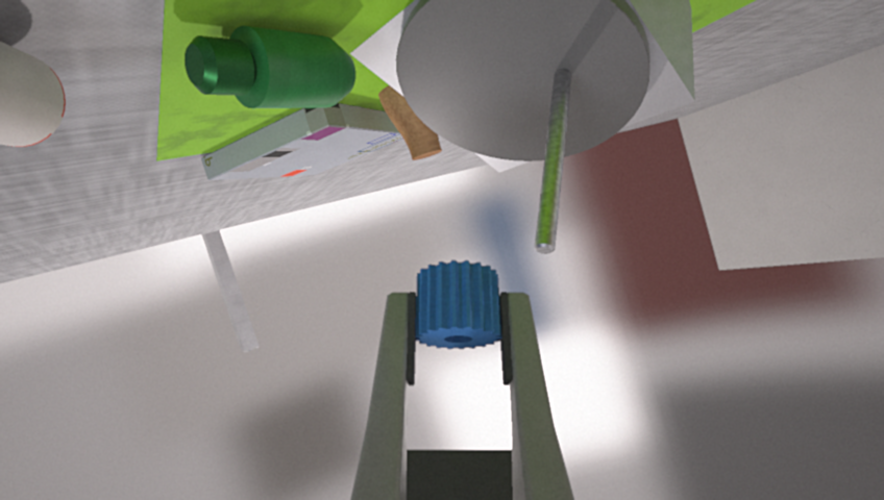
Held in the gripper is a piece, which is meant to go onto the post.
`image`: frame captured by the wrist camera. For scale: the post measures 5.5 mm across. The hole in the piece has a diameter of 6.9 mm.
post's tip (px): [544, 250]
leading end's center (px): [457, 276]
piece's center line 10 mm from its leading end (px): [457, 314]
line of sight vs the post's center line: 65°
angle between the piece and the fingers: 0°
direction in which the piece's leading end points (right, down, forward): [0.00, -0.90, 0.43]
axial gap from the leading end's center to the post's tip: 11 mm
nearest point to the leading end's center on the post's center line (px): [539, 291]
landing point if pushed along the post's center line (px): [464, 236]
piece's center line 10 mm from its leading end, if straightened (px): [450, 313]
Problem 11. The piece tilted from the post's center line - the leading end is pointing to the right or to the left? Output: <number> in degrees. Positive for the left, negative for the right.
11
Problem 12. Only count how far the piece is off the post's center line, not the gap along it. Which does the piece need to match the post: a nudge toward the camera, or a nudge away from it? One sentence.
It needs a nudge away from the camera.
